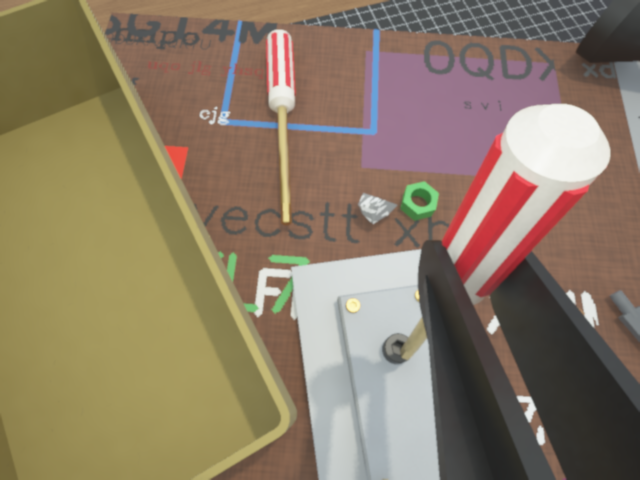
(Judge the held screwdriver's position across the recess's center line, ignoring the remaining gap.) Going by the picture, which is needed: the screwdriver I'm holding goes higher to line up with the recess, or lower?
higher

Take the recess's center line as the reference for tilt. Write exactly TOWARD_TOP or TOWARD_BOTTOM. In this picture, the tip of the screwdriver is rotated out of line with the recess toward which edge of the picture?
TOWARD_BOTTOM

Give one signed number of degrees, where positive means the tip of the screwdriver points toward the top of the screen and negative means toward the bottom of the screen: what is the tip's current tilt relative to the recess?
-8

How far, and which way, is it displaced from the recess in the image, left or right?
1.1 mm right

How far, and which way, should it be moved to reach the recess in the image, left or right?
1.1 mm left
